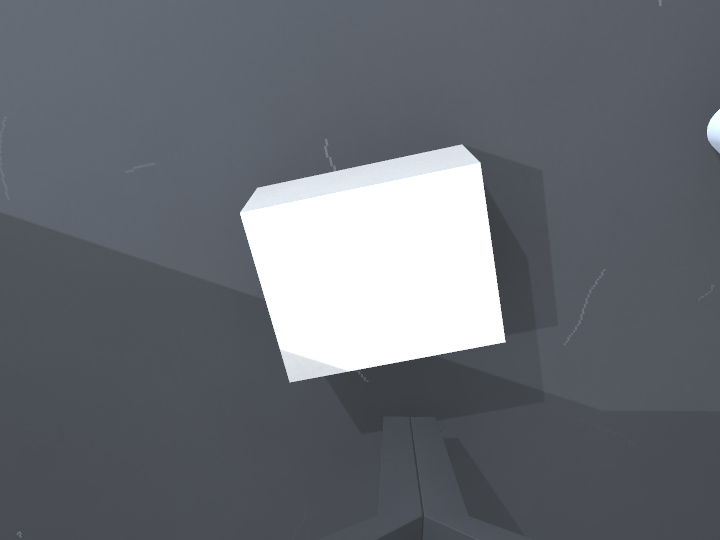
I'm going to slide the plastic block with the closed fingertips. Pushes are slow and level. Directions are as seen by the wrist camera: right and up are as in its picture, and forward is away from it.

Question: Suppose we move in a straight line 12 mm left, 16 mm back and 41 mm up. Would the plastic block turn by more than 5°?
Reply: Yes
